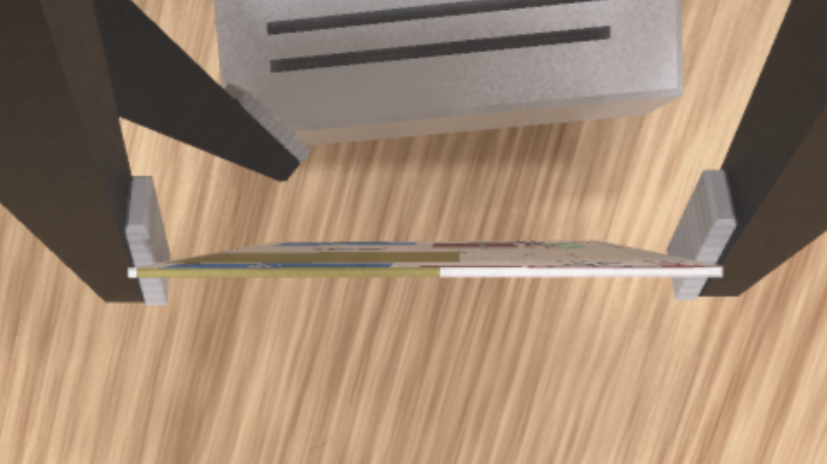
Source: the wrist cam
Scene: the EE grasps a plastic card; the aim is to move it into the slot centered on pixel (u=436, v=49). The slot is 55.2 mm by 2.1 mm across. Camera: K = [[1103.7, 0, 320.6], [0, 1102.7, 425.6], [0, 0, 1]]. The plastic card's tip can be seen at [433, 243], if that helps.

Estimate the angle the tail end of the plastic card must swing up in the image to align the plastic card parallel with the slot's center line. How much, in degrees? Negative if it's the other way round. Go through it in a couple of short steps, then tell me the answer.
Lower end at [433, 243]
50 mm back along its center line: [425, 256]
If it were straight, that would be at [427, 253]
The difference has a component of 2.6 px down in the image
At about 8.23 px/mm, that's 2.6 / 8.23 = 0.3 mm
Its tail end leans asin(0.3 / 50) = 0° that way
So: 0
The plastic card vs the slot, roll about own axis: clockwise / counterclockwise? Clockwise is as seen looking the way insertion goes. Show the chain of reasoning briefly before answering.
Across its lower end, its midline runs from [281, 244] to [589, 243]
Matched to the slot, that would run from [282, 255] to [589, 231]
So it's rolled about 4° clockwise
So: Clockwise
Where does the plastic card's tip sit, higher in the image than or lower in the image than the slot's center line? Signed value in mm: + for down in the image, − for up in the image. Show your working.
Lower end at [433, 243], slot at [436, 49]
Gap along the axis ≈ 1.2 mm
Pushed straight in, it lands at [433, 243]
Its miss has a component of 194.1 px down in the image
Scale that way ≈ 6.22 px/mm
Offset = 194.1 / 6.22 = 31.2 mm
So: 31.2
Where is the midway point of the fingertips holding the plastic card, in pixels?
[418, 278]
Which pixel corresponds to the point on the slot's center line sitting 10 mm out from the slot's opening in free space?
[436, 40]
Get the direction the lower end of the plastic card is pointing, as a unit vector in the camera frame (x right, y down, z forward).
[0.12, -0.19, 0.97]
